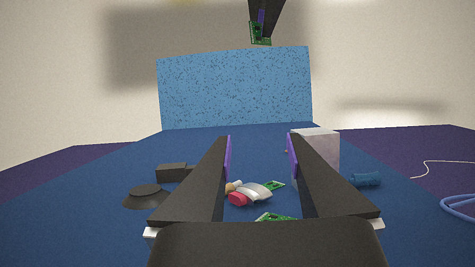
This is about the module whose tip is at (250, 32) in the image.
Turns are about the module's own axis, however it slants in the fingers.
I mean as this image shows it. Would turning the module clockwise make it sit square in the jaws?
Yes
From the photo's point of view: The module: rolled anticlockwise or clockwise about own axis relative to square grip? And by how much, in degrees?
18° anticlockwise
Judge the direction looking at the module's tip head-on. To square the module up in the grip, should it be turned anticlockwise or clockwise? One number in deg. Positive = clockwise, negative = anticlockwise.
18
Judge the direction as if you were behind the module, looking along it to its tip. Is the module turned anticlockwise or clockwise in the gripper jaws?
Clockwise
